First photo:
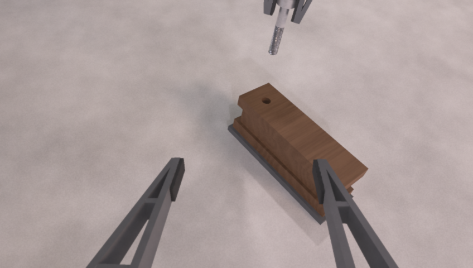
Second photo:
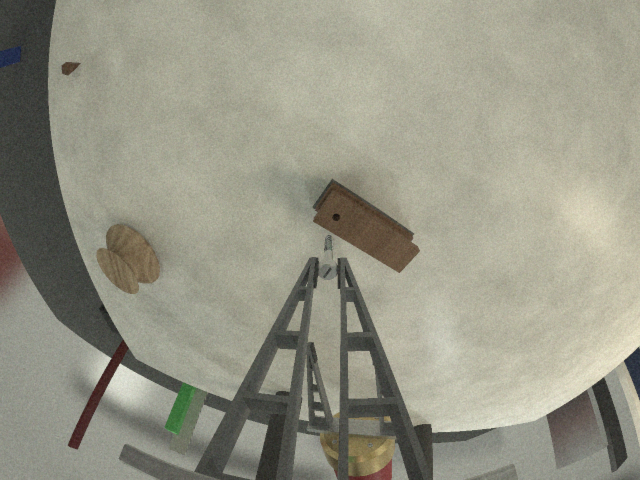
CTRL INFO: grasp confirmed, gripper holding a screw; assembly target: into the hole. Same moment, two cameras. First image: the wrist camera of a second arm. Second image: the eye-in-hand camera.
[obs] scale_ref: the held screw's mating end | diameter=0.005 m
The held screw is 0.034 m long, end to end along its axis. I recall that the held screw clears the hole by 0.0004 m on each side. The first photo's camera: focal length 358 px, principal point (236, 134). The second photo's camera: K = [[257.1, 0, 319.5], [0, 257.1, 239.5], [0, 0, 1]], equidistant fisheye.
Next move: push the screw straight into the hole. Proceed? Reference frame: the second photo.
No. Shift the screw 4.0 mm right and 1.2 mm away from the camera. Then push it straight in.
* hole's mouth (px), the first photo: (266, 100)
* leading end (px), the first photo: (272, 52)
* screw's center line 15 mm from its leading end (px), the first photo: (279, 28)
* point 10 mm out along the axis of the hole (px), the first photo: (269, 88)
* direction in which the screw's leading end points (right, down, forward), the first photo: [-0.15, 0.66, 0.73]
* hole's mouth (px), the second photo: (336, 217)
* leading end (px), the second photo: (329, 238)
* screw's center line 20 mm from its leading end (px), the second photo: (328, 257)
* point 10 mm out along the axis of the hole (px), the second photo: (336, 223)
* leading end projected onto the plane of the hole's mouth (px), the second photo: (330, 215)
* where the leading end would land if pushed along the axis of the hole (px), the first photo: (260, 97)
